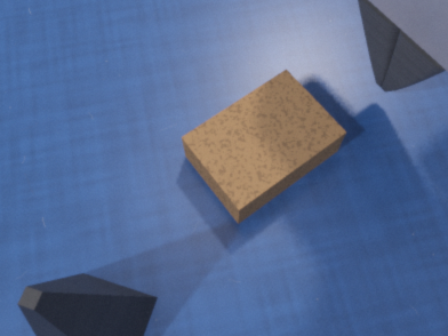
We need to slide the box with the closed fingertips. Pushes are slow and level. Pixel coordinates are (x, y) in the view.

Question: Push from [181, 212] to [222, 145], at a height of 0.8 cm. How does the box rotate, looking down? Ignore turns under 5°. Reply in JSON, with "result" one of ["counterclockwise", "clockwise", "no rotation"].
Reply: {"result": "clockwise"}
